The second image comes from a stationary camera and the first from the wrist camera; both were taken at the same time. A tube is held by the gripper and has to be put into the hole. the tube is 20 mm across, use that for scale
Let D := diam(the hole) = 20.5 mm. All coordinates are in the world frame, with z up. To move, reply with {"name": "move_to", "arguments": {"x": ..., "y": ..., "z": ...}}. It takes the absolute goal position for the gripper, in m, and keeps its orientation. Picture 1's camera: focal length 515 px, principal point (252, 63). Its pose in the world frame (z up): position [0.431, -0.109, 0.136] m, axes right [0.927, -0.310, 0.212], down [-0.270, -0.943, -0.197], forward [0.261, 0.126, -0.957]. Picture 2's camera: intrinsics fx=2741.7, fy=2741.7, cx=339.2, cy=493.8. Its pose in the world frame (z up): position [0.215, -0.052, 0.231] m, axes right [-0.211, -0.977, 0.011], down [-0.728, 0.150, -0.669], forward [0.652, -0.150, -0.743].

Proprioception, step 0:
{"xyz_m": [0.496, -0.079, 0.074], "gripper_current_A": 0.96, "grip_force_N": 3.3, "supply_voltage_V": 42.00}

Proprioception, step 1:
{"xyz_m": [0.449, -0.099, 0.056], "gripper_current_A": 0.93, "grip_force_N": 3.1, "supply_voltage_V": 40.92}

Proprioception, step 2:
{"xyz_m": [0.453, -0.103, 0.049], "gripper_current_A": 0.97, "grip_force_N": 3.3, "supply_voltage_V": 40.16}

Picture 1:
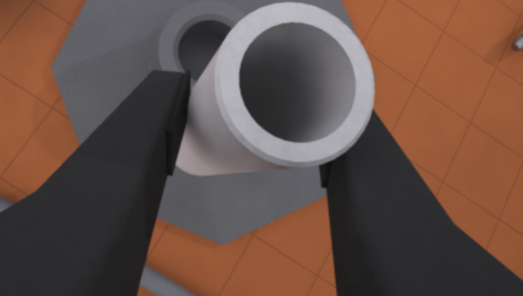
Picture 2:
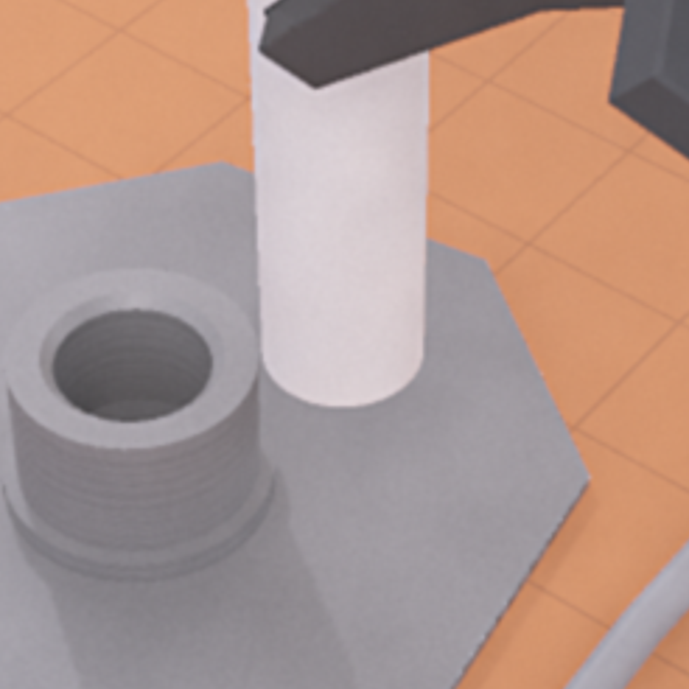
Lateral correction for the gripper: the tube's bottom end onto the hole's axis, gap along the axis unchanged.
{"name": "move_to", "arguments": {"x": 0.465, "y": -0.078, "z": 0.049}}
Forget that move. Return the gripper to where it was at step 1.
{"name": "move_to", "arguments": {"x": 0.449, "y": -0.099, "z": 0.056}}
